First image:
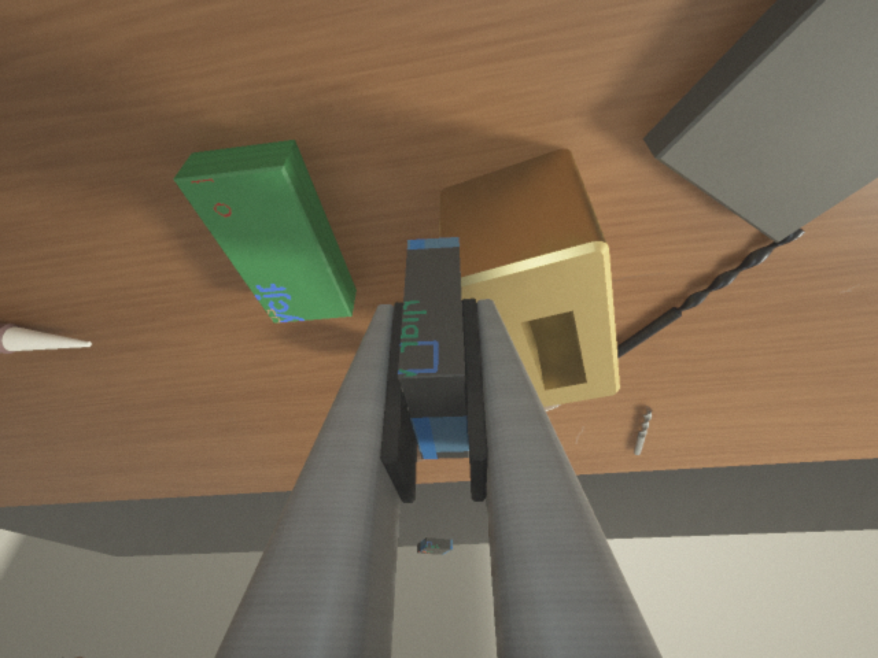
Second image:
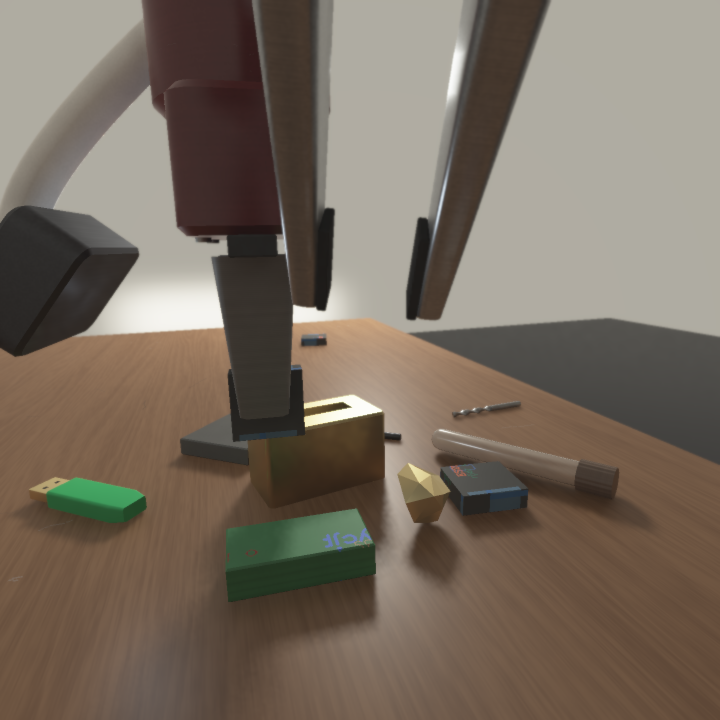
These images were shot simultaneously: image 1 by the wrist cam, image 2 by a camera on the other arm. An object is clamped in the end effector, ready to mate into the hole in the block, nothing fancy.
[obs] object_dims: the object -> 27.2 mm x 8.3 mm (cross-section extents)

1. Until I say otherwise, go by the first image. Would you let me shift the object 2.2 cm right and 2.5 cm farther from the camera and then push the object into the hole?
No. Twist the object 17° counterclockwise, as seen from its rear end. Then make that move, and slide it straight in.

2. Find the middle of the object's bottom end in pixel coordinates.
x=439, y=294

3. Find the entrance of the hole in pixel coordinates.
x=557, y=355

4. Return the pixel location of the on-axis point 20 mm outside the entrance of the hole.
x=575, y=439

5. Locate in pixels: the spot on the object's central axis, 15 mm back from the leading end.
x=439, y=361

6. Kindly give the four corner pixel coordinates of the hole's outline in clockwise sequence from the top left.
x=520, y=322, x=573, y=310, x=587, y=382, x=544, y=390

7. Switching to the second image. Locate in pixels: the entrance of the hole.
x=318, y=409

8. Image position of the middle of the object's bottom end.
x=269, y=434

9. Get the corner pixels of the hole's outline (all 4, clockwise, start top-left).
x=283, y=412, x=342, y=401, x=353, y=407, x=291, y=419

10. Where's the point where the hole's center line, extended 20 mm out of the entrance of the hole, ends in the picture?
x=316, y=366

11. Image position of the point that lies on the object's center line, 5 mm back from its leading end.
x=268, y=422

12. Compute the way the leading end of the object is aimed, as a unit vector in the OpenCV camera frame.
[0.02, 0.98, 0.22]

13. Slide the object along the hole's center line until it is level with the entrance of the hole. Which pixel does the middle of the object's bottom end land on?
x=269, y=435

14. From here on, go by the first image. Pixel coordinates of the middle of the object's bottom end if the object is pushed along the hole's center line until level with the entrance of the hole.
x=439, y=294

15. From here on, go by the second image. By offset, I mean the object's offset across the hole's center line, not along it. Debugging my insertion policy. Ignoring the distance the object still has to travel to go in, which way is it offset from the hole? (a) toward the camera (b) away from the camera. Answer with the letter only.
a

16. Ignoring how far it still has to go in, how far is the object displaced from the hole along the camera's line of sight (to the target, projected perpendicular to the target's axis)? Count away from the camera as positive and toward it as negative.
-26 mm
